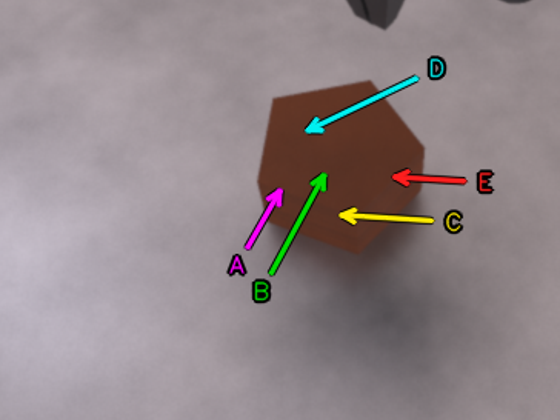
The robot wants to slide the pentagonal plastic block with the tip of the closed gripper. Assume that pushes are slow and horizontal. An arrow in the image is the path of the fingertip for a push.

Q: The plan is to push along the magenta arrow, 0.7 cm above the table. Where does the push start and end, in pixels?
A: From [247, 247] to [279, 191]

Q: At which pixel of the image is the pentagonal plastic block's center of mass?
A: [338, 164]

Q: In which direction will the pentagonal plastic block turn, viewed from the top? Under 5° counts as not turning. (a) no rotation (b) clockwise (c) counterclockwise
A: b
